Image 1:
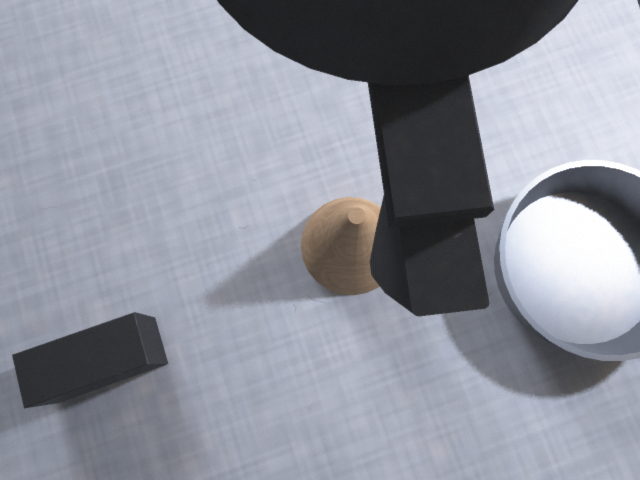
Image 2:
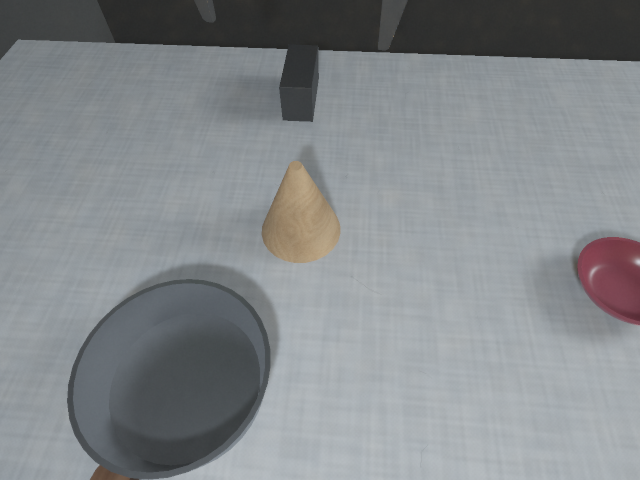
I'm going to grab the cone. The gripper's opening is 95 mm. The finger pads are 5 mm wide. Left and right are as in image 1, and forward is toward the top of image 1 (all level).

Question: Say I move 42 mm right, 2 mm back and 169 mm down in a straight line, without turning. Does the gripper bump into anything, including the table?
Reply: No
